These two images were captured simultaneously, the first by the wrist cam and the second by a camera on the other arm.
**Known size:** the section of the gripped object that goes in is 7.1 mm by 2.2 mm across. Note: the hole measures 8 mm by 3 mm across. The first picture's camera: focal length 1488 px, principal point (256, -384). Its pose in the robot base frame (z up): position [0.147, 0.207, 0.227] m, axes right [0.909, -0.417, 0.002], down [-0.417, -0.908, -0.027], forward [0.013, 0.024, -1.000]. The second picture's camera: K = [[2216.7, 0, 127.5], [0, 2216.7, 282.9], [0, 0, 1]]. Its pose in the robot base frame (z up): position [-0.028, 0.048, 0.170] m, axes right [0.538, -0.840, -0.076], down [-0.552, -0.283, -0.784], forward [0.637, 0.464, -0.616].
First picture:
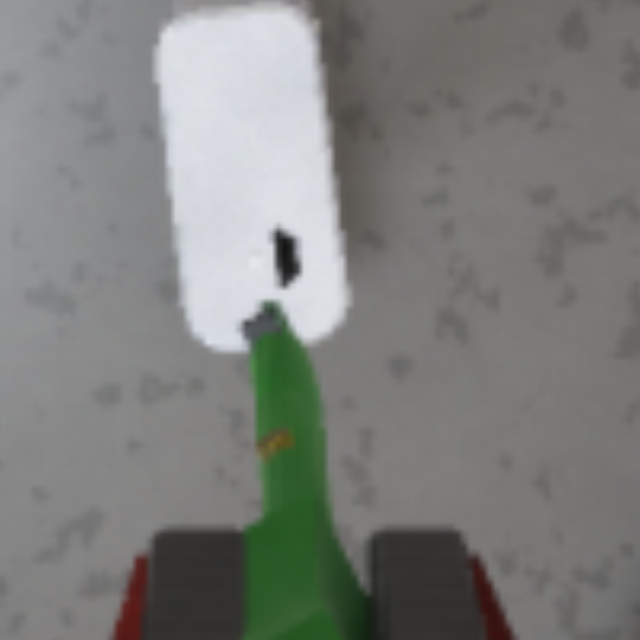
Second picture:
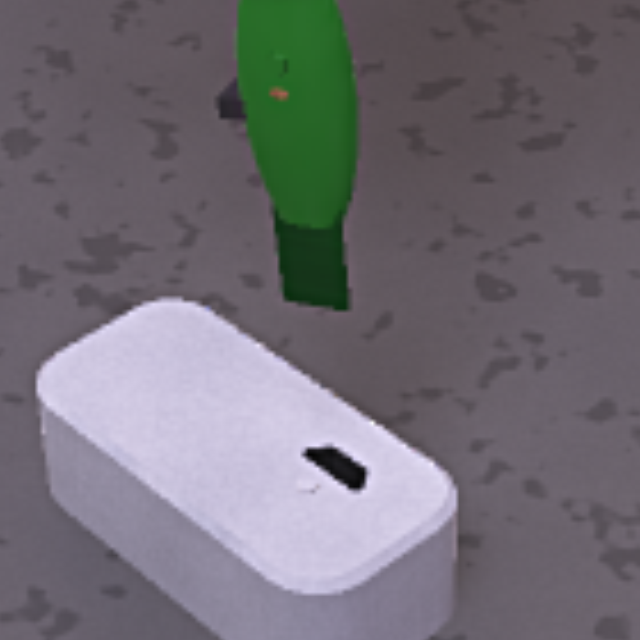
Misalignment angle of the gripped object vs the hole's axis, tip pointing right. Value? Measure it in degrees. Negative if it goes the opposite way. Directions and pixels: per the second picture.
4.0
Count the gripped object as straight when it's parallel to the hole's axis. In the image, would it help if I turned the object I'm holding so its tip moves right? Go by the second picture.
No
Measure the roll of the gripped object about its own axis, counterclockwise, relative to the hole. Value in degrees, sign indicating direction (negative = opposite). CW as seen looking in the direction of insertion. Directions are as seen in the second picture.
21.2
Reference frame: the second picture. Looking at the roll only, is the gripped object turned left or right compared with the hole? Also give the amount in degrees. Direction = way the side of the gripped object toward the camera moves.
right, 21.2°
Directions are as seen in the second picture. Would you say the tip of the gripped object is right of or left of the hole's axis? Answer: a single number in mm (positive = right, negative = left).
-1
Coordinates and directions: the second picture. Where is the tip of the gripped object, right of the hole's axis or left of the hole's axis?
left
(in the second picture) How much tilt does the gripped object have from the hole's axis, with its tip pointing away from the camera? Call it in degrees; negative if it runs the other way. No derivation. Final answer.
-6.5
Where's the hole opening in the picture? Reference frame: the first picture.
(287, 257)
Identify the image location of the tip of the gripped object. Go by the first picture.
(280, 322)
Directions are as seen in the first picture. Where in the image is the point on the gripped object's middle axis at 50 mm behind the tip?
(295, 489)
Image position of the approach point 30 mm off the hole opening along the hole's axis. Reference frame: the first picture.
(292, 358)
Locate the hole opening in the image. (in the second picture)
(339, 465)
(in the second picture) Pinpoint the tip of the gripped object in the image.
(321, 300)
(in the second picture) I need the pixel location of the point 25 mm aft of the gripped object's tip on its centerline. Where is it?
(294, 65)
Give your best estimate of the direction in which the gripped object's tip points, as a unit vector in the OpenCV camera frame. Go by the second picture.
[0.14, 0.85, 0.52]
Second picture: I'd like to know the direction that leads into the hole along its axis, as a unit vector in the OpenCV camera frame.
[0.08, 0.78, 0.62]
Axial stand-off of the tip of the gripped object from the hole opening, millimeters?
22 mm
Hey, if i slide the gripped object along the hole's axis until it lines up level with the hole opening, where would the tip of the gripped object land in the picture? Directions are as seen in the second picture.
(325, 468)
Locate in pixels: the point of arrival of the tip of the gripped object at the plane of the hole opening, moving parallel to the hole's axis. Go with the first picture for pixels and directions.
(277, 253)
